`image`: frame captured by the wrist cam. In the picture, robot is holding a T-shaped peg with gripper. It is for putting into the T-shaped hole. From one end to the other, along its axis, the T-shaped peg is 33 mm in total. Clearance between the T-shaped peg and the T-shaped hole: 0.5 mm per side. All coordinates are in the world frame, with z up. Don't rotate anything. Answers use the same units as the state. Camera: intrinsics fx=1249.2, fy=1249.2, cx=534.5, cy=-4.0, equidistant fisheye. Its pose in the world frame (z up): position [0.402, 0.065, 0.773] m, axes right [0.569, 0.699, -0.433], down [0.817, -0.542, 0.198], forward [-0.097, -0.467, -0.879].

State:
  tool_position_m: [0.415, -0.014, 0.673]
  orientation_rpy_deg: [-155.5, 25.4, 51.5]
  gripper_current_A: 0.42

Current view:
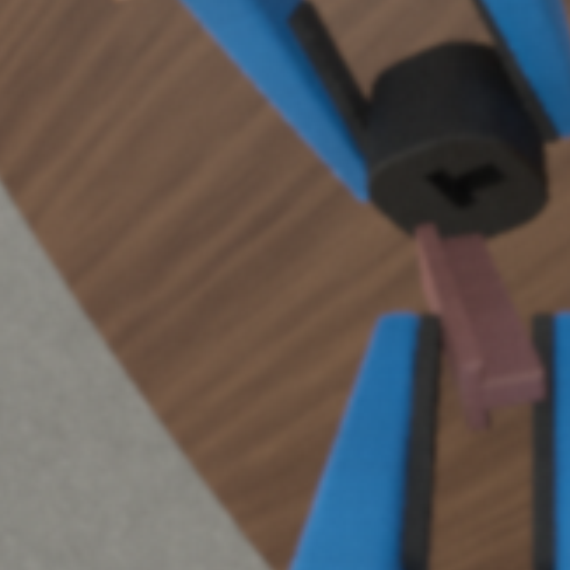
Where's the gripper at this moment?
[0.415, -0.014, 0.673]
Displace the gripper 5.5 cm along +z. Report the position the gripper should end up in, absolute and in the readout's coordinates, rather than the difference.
[0.415, -0.014, 0.728]
